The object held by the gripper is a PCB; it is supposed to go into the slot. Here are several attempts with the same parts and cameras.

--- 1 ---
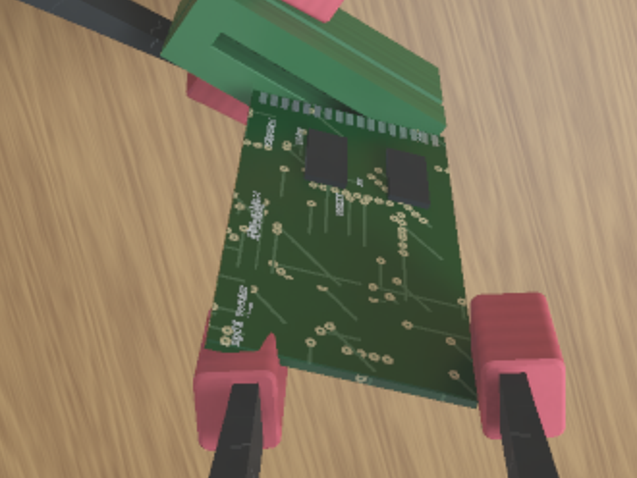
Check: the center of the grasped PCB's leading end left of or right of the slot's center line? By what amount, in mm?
8.1 mm right

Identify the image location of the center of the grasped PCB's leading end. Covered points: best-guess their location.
(348, 116)

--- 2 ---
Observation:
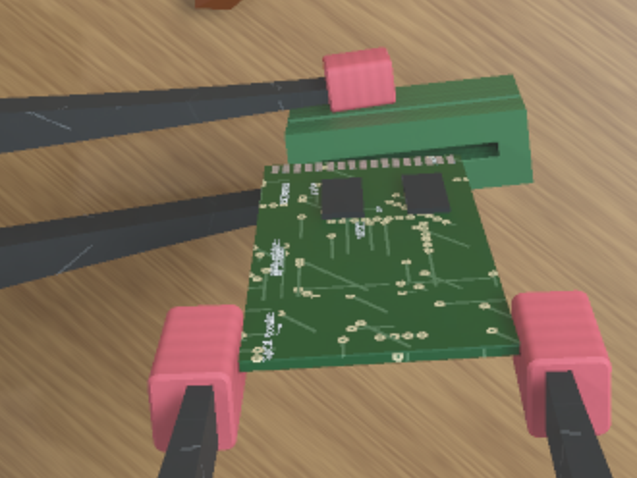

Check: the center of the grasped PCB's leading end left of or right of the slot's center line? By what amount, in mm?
9.2 mm left

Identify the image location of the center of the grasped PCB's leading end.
(362, 163)

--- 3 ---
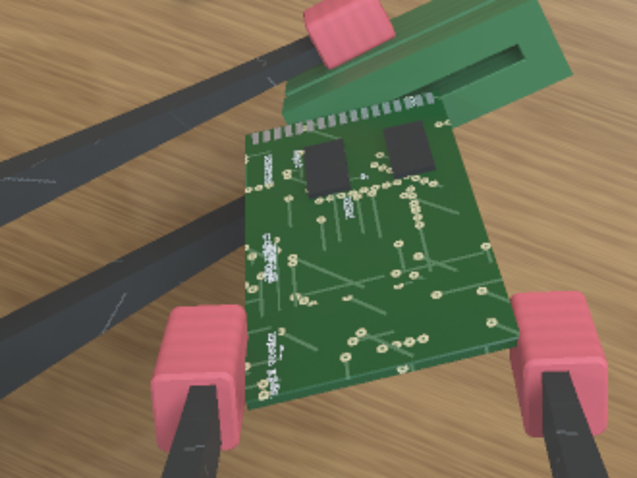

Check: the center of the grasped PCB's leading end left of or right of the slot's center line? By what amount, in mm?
15.5 mm left

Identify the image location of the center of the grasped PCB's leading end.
(342, 115)

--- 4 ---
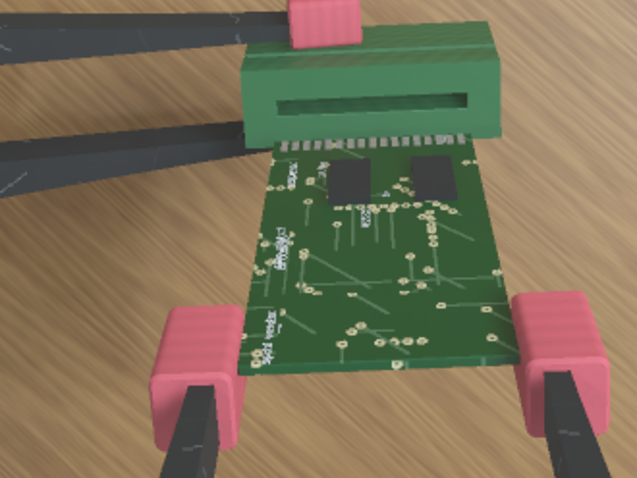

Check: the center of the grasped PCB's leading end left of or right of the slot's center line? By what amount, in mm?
0.0 mm

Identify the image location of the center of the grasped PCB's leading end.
(372, 141)
